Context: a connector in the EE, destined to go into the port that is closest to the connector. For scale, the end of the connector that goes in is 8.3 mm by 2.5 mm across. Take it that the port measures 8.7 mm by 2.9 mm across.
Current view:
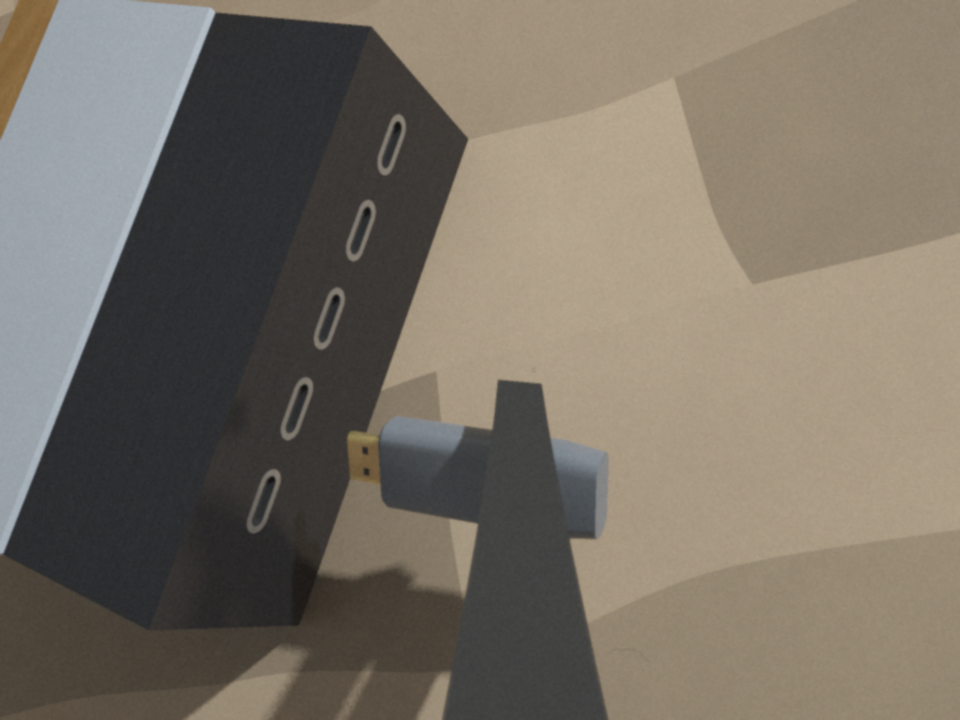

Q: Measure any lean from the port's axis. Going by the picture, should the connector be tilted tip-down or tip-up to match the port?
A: tip-up

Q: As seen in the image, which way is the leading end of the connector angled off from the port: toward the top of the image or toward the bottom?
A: bottom

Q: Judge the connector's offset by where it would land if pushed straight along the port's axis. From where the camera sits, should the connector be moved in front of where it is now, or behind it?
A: in front

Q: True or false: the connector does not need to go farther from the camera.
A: True

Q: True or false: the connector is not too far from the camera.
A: False

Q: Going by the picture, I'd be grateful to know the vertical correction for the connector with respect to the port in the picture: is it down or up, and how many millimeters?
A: Up, 4.3 mm

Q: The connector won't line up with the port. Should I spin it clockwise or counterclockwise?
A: Spin it 31.2° clockwise.

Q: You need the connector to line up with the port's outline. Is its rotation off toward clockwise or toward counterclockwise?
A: It's off toward counterclockwise.

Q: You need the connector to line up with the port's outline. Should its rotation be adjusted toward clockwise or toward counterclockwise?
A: It should be adjusted toward clockwise.

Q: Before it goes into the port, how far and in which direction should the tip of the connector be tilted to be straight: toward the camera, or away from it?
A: 3.3° away from the camera

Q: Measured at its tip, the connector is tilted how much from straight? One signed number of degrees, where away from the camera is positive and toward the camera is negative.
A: -3.3°
